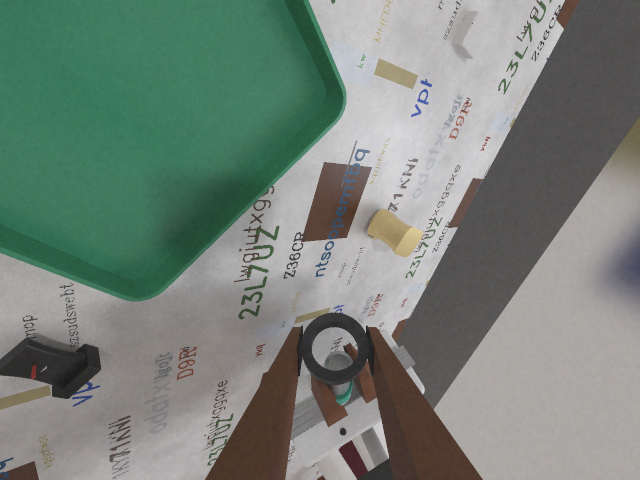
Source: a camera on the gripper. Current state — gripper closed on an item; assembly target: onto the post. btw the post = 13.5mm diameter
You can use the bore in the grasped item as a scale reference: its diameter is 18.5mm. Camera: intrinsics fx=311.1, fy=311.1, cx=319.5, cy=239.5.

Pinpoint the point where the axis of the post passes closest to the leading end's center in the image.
(340, 352)
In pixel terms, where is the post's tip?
(339, 364)
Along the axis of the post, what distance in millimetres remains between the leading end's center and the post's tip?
Can't tell exactly from nearly end-on: probably 14 to 31 mm. A look from the side would settle it.
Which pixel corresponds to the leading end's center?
(334, 349)
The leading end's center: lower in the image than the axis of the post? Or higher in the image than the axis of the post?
Higher
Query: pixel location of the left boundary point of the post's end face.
(328, 364)
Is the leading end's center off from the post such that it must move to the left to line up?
No
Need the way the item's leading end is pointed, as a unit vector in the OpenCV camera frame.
[0.02, 0.56, 0.83]
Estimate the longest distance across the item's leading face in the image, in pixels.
67 px
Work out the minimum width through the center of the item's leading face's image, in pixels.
64 px
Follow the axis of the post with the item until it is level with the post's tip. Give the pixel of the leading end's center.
(334, 362)
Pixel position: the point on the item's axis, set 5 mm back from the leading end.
(334, 346)
